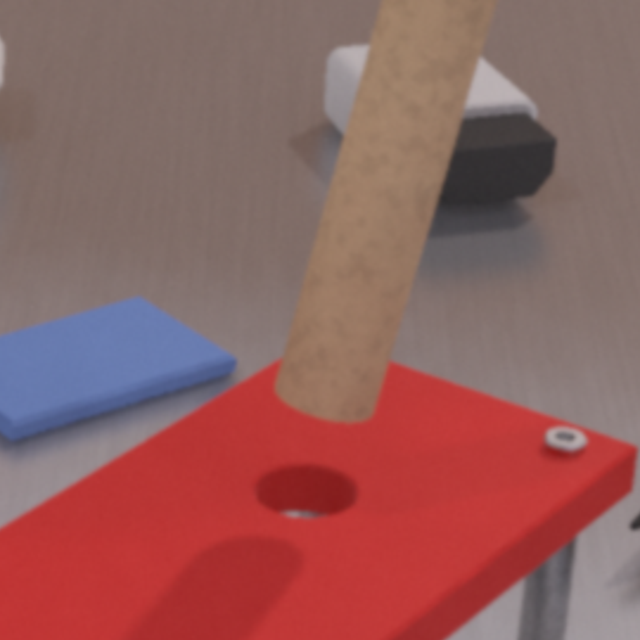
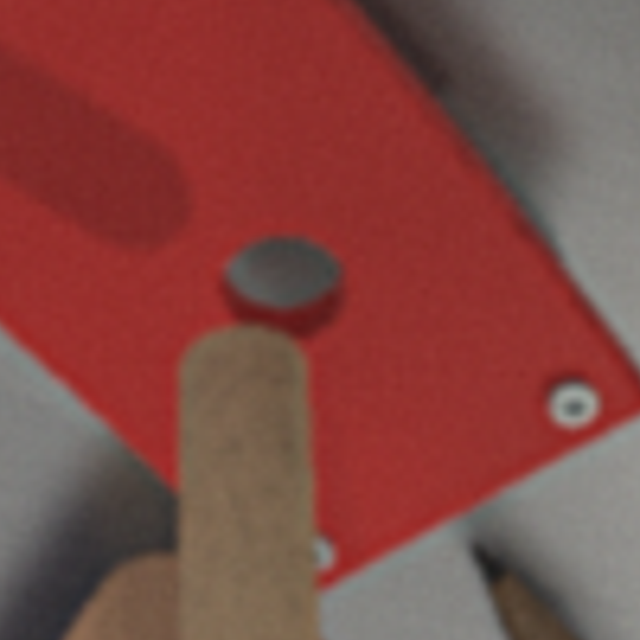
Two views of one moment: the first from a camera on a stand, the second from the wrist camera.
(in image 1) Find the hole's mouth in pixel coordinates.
(305,489)

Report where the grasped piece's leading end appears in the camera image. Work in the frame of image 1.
(324,399)

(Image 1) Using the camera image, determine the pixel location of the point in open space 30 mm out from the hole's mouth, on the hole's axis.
(322,202)

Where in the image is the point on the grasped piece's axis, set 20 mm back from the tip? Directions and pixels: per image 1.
(381,200)

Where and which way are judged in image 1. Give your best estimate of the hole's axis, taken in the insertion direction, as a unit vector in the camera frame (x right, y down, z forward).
[-0.02, 0.85, 0.52]

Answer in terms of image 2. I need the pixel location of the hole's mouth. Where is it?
(284,289)

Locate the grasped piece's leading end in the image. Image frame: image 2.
(243,370)

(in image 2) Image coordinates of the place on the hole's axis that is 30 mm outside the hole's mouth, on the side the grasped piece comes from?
(288,520)

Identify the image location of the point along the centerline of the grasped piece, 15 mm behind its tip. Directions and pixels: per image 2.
(246,523)

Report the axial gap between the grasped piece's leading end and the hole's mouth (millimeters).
11.5

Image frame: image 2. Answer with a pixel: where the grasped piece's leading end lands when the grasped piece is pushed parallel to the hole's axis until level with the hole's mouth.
(244,291)

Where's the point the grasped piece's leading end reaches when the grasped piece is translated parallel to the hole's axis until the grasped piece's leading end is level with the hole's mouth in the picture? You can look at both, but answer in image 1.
(317,505)

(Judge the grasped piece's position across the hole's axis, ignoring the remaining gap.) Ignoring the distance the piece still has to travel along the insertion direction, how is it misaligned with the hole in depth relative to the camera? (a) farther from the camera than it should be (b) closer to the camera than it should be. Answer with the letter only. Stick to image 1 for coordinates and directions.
b

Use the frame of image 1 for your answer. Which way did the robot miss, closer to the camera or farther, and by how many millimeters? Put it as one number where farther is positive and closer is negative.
-3.0 mm

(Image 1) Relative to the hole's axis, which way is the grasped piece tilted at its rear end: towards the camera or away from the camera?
away

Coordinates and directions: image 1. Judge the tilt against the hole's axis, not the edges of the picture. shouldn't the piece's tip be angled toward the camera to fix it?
no

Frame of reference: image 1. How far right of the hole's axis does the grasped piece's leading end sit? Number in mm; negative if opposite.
1.2

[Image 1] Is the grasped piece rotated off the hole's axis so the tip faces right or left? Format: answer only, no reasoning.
left

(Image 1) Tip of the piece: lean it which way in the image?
Right
